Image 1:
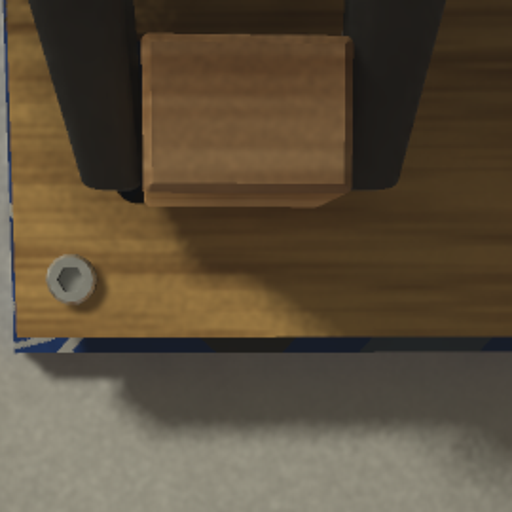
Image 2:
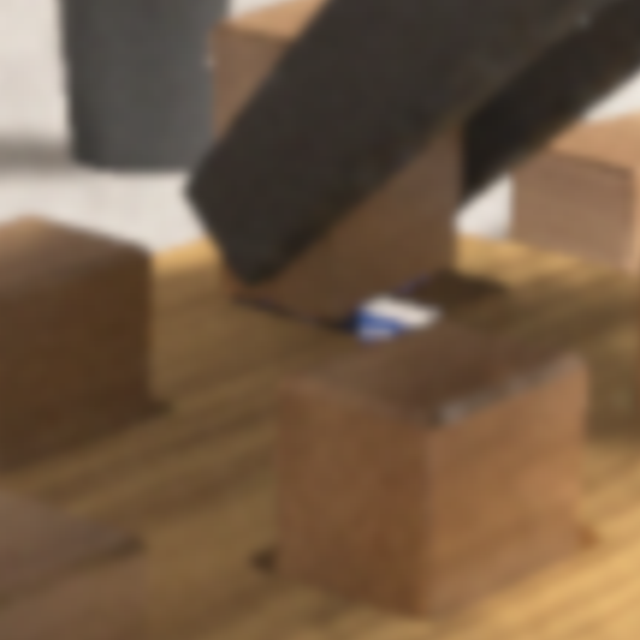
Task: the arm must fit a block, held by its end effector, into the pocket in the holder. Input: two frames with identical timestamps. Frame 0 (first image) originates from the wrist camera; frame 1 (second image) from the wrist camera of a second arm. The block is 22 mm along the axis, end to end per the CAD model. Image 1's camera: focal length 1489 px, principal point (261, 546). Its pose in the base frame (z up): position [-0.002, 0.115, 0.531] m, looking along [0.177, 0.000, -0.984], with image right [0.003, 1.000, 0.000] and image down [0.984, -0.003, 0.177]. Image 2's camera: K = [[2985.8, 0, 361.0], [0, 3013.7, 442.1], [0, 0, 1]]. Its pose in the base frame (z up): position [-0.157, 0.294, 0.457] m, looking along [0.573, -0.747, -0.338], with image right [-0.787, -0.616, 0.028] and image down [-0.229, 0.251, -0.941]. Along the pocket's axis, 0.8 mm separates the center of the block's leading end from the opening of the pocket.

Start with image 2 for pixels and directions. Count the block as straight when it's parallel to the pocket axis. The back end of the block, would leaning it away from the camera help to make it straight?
Yes
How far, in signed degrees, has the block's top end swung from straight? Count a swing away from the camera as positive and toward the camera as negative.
-4°
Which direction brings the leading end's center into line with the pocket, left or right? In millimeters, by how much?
Right, 2.4 mm
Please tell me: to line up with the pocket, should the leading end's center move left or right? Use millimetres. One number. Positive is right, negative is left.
2.4
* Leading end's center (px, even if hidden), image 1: (232, 140)
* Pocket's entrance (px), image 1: (218, 119)
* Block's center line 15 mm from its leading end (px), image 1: (242, 123)
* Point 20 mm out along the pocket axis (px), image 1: (211, 92)
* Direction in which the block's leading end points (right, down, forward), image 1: [-0.08, -0.17, 0.98]
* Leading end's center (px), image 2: (341, 281)
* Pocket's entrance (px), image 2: (371, 292)
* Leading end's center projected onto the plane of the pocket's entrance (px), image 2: (341, 290)
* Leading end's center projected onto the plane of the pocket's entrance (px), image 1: (232, 141)
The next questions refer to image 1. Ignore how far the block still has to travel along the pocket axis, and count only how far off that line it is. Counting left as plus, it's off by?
-1.3 mm
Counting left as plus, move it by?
1.3 mm
